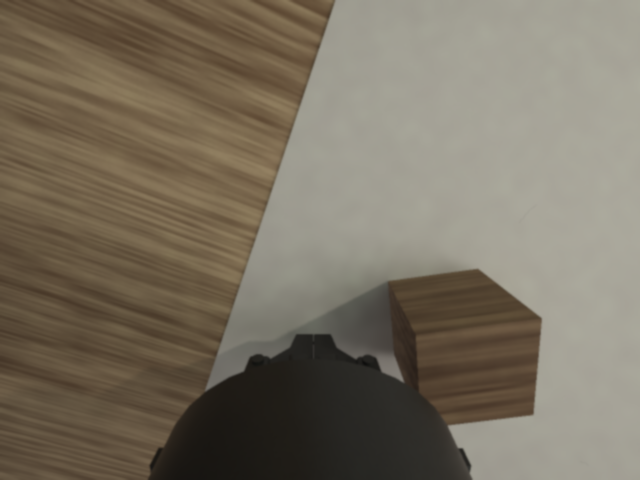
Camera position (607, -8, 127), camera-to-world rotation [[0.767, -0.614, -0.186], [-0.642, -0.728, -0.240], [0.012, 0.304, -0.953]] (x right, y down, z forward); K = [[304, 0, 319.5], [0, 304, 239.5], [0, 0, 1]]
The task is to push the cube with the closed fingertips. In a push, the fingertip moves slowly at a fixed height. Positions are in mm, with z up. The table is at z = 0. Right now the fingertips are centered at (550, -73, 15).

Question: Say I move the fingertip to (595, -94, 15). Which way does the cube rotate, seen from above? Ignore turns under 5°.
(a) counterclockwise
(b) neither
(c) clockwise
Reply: c
